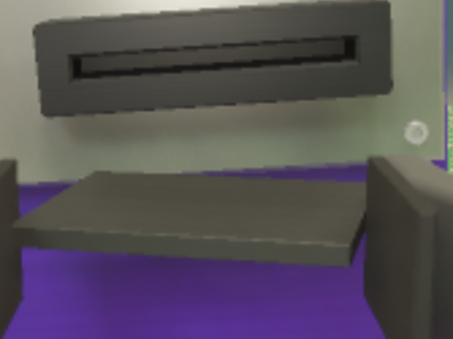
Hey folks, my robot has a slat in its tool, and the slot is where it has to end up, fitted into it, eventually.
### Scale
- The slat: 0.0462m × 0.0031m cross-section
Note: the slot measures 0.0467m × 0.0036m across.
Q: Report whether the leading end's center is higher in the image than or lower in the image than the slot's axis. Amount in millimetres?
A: 19.4 mm lower
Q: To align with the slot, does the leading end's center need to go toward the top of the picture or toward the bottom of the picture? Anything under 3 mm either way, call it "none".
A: Up
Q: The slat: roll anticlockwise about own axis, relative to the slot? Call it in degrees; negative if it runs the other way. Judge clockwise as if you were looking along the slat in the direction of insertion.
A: -3.3
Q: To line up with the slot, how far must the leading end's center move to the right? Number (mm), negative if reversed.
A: -2.9
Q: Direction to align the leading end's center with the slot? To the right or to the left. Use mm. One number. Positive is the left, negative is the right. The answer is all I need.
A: 2.9
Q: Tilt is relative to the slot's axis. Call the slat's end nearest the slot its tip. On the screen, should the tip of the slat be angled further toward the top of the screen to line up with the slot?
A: No
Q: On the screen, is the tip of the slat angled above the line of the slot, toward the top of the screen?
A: Yes
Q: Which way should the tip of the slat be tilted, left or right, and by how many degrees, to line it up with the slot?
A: Left, 14.3 degrees
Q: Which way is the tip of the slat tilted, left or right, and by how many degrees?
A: Right, 14.3 degrees
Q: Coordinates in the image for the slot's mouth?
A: (213, 59)
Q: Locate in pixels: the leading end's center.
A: (232, 185)
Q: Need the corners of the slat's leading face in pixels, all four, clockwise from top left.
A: (96, 170), (377, 182), (376, 201), (96, 188)
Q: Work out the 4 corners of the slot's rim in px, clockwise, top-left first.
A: (71, 58), (355, 39), (356, 61), (73, 80)
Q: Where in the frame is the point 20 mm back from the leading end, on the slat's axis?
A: (202, 215)
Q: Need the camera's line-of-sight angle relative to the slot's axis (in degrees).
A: 4.9
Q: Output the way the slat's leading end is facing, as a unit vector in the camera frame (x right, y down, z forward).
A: [0.25, -0.27, 0.93]
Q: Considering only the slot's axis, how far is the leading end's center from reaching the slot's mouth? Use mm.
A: Can't tell exactly when looking along the axis: roughly 0 to 17 mm. A look from the side would help.
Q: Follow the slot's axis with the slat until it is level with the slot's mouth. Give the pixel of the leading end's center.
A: (230, 175)
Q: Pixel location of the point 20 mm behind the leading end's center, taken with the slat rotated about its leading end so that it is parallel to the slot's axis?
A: (237, 212)
